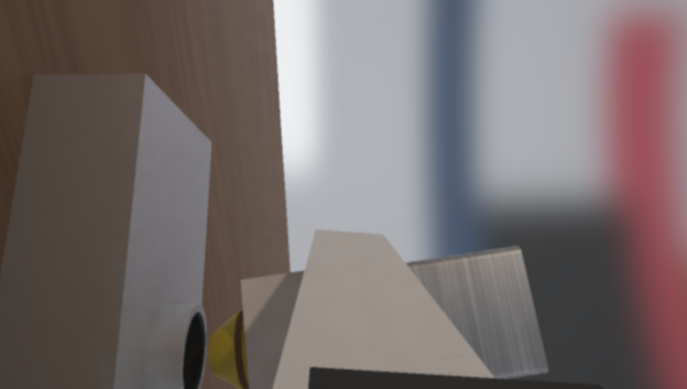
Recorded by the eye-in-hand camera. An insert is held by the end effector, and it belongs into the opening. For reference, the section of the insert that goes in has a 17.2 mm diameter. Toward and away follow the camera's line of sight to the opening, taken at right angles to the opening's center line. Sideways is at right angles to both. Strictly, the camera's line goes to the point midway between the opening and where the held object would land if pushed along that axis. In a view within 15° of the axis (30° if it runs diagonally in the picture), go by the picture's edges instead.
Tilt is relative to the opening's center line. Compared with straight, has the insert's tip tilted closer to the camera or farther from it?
Farther from the camera.
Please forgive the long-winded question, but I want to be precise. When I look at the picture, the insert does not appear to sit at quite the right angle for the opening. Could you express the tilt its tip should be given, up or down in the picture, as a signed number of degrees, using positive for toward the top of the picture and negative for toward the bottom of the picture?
+7°
